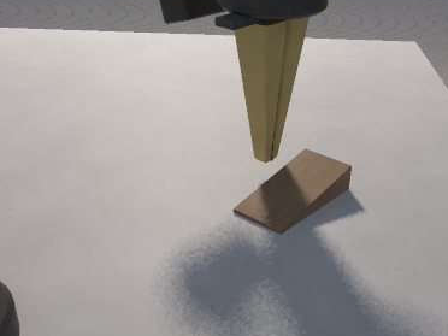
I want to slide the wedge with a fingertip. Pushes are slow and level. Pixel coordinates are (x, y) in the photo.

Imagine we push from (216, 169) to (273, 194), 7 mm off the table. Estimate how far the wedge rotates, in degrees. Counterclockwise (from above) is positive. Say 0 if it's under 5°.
20

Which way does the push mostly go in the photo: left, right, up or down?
right
